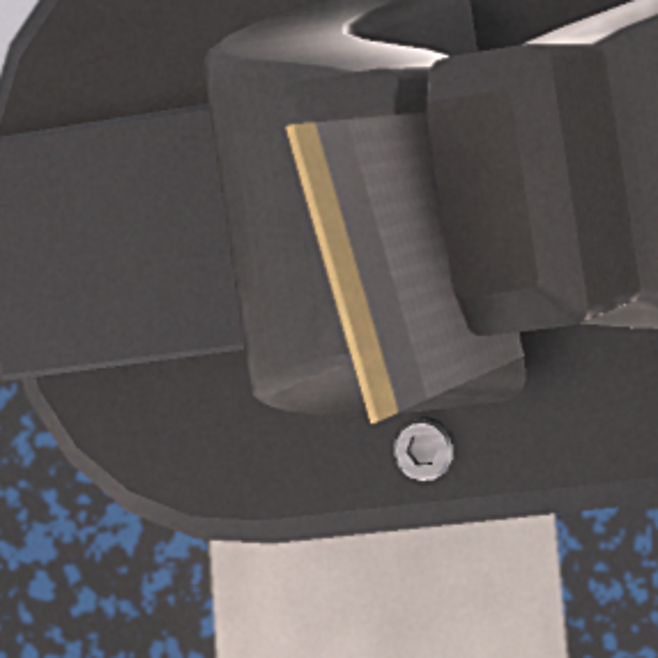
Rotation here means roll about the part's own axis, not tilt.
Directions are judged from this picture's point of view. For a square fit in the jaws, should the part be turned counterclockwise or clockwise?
clockwise
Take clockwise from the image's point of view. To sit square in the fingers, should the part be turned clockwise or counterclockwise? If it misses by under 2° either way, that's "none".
clockwise
